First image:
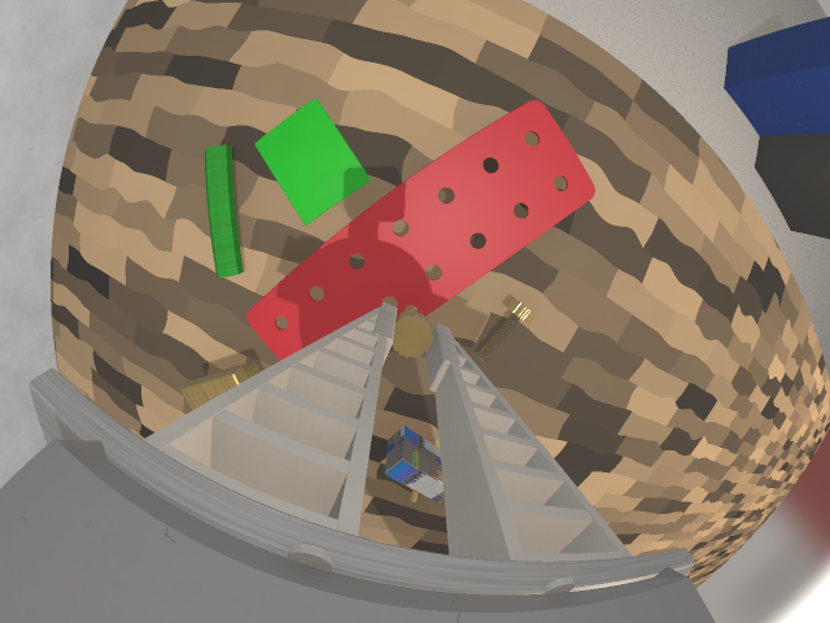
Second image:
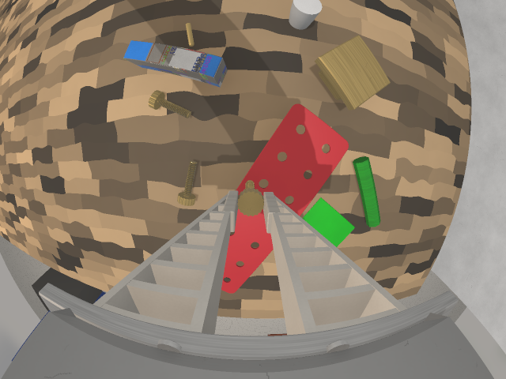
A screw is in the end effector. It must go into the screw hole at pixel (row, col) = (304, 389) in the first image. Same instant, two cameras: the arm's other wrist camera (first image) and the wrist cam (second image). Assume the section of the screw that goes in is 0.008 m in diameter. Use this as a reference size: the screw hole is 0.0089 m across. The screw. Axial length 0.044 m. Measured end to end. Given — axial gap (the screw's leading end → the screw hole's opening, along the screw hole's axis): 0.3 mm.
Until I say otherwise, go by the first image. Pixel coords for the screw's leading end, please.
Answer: x=411, y=311

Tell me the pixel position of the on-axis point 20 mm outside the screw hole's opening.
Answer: x=387, y=315

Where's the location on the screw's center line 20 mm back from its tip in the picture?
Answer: x=411, y=321

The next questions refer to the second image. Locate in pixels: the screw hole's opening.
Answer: x=263, y=183

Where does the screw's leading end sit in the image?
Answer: x=249, y=184

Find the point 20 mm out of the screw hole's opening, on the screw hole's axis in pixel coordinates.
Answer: x=265, y=190

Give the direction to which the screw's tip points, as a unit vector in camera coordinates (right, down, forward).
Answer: [-0.03, -0.34, 0.94]

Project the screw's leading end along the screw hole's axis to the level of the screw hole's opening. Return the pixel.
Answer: x=249, y=184

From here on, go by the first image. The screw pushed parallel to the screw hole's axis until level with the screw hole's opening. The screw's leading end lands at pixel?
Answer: x=411, y=311

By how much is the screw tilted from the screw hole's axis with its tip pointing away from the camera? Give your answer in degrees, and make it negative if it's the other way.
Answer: 3

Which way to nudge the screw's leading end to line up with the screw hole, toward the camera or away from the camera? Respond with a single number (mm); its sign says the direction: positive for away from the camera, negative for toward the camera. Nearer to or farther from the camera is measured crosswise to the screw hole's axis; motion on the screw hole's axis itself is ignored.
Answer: -3.0

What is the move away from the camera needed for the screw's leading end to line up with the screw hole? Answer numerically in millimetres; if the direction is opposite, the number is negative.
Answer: -3.0
